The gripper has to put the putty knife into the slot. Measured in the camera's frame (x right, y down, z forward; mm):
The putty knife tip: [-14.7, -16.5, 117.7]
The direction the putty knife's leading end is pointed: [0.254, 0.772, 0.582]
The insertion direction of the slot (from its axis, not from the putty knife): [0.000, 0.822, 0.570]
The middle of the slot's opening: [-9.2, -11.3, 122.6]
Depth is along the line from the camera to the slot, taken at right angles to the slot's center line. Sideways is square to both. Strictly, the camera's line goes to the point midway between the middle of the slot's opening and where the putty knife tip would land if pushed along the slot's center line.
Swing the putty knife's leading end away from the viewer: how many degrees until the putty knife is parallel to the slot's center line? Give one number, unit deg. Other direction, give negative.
-1

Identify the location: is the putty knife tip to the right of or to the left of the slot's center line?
Left

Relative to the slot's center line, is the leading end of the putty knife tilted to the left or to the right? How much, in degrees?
15° right
